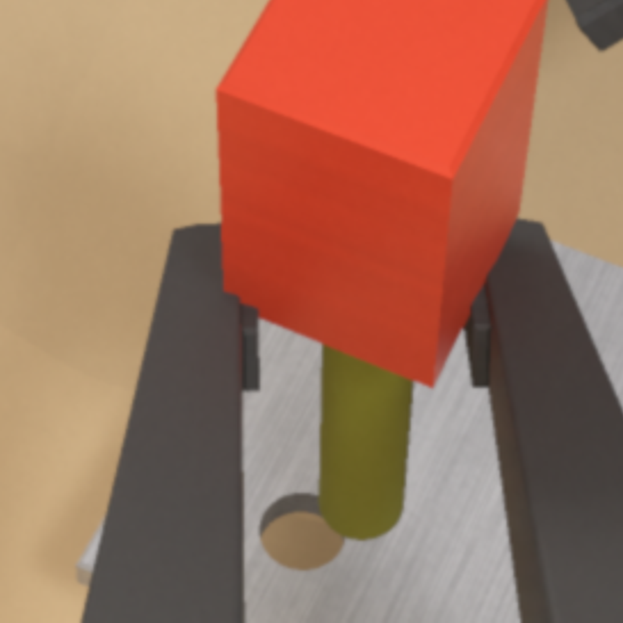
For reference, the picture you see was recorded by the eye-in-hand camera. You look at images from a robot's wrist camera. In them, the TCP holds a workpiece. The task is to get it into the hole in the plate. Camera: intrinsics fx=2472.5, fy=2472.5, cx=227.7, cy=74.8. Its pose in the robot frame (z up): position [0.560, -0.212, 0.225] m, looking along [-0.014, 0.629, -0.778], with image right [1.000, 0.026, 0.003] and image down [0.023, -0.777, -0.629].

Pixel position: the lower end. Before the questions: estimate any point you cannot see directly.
(361, 503)
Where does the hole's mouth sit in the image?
(302, 531)
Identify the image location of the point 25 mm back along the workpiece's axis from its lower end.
(368, 368)
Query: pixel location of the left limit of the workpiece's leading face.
(324, 501)
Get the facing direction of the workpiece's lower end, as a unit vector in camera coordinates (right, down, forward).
[0.02, 0.59, 0.80]
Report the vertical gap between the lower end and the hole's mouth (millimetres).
7.8
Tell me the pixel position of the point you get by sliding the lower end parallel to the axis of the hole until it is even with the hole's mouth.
(357, 544)
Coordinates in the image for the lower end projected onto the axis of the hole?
(304, 490)
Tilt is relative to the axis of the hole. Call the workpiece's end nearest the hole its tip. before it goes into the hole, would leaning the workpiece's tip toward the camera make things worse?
no
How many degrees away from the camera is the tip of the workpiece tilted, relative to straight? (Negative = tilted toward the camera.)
2.7°
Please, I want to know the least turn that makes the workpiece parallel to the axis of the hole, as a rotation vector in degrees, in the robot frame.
[-3, 1, 0]
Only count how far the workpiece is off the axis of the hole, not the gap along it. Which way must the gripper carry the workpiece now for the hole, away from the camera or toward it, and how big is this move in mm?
Away from the camera, 1.0 mm.
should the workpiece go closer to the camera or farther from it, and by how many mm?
farther from the camera, 1.0 mm
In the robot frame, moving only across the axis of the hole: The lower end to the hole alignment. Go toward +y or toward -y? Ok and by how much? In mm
1.3 mm +y
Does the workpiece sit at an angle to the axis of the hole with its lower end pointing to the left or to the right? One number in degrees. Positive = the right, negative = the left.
1.1
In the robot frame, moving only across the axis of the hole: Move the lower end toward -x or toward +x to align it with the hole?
-x
